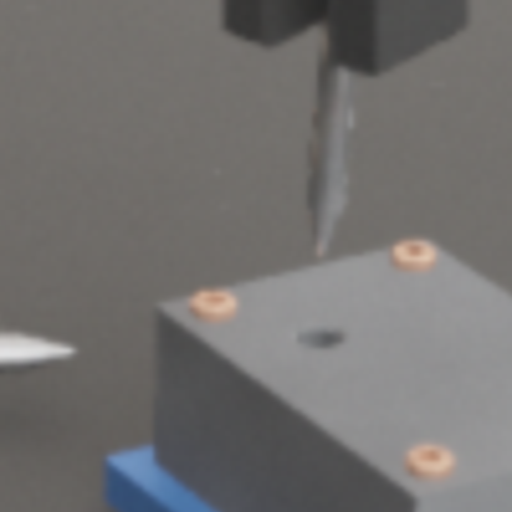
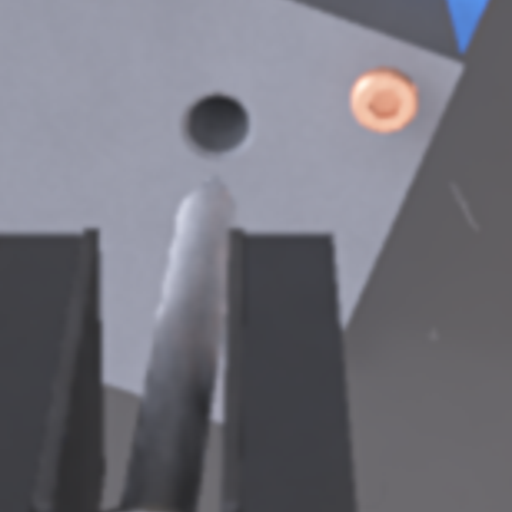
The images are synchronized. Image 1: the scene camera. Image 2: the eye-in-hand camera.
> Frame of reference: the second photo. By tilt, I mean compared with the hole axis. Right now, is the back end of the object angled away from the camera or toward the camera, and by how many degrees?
Away from the camera, 2.0 degrees
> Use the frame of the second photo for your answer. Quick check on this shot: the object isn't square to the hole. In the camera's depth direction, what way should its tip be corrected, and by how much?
Away from the camera, 2.0°
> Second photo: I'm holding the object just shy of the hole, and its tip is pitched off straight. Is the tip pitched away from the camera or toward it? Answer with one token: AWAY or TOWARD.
TOWARD
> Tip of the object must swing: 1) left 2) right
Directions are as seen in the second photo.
1
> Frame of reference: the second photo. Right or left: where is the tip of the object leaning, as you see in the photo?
right
